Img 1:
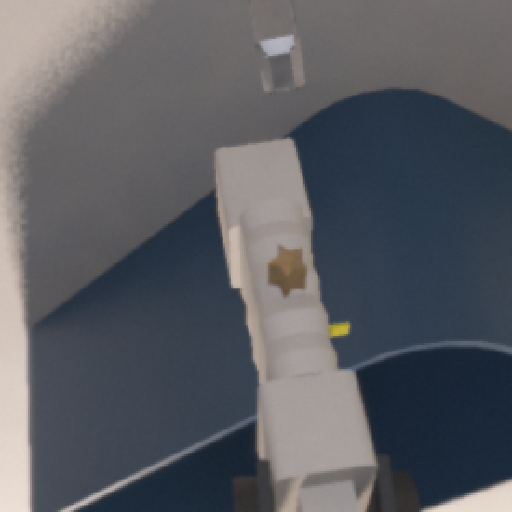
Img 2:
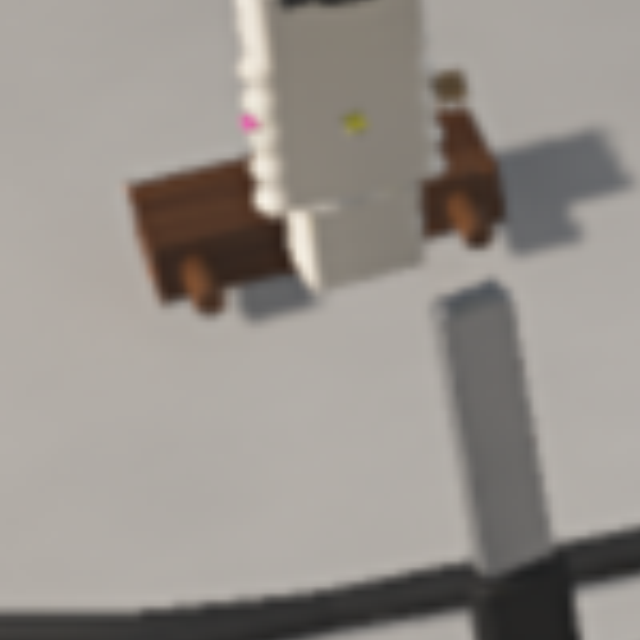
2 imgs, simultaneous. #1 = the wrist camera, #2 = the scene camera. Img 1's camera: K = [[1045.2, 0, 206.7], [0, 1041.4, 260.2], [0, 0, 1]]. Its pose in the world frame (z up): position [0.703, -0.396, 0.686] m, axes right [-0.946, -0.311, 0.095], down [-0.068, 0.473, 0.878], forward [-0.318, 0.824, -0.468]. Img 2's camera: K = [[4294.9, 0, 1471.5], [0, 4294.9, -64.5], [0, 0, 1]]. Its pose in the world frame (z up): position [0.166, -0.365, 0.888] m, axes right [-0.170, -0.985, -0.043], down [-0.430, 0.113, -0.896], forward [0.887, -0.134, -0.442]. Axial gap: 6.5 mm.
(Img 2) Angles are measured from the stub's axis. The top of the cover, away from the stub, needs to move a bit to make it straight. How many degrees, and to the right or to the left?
3° to the left
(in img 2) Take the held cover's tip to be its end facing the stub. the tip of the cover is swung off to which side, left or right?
left
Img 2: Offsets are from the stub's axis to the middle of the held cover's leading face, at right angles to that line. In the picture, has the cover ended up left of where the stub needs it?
Yes
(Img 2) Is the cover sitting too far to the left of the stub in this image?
Yes
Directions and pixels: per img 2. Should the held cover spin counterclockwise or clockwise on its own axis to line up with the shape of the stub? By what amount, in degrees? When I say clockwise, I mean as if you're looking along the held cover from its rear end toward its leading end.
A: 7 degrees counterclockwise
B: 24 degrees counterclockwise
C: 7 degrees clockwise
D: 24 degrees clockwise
A
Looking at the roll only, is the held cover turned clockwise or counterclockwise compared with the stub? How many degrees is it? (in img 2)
Clockwise, 7 degrees
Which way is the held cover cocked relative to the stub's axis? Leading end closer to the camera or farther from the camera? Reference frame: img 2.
Farther
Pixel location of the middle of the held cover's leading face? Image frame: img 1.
(254, 176)
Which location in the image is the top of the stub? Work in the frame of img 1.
(282, 72)
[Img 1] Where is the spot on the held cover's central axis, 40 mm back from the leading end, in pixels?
(316, 475)
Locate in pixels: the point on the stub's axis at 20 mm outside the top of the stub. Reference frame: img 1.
(305, 215)
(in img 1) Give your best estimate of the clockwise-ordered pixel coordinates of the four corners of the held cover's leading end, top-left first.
(213, 147), (293, 136), (290, 202), (218, 212)
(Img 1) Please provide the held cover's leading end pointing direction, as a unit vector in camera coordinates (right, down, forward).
[-0.14, -0.85, 0.51]
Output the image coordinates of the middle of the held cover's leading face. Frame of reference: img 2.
(359, 261)
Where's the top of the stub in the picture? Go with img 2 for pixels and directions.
(469, 292)
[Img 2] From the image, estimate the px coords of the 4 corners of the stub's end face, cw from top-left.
(433, 297), (492, 275), (504, 286), (445, 309)
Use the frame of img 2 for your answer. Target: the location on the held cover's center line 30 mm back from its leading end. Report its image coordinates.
(337, 55)
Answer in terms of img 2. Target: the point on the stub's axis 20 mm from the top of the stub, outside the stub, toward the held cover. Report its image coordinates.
(446, 156)
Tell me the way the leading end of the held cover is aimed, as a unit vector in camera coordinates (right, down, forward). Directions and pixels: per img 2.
[-0.03, 0.89, 0.46]
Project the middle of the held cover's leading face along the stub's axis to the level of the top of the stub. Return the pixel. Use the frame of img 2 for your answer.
(367, 306)
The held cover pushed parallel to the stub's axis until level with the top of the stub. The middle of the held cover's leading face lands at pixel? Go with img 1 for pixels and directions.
(248, 134)
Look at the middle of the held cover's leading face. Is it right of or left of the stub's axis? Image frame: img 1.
Left
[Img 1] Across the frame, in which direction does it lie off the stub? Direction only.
left
